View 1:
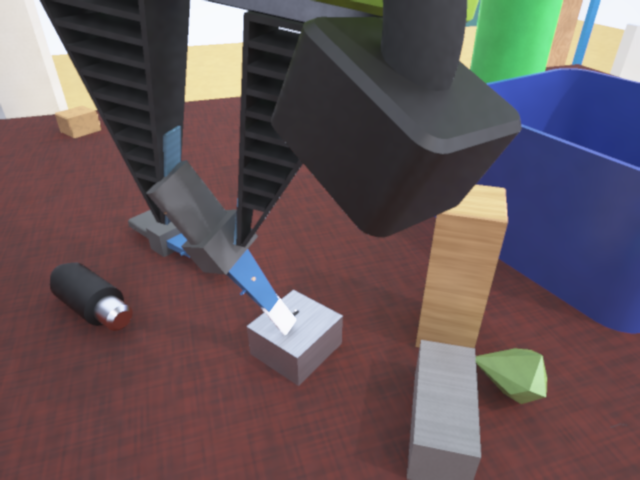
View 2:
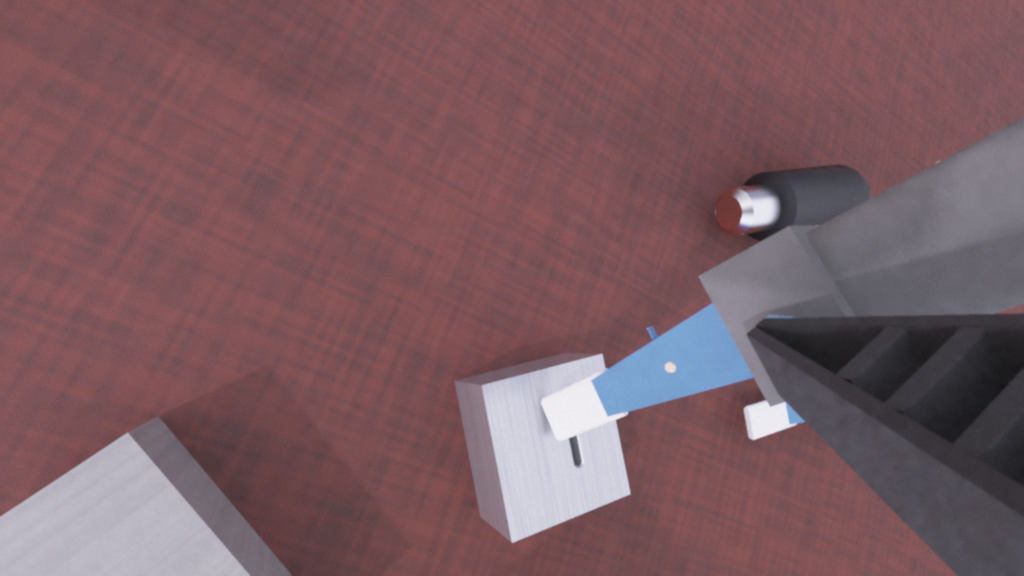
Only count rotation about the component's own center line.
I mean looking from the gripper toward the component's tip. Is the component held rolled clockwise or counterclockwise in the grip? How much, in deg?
17° clockwise

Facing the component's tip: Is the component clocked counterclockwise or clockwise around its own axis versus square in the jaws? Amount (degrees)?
17° counterclockwise
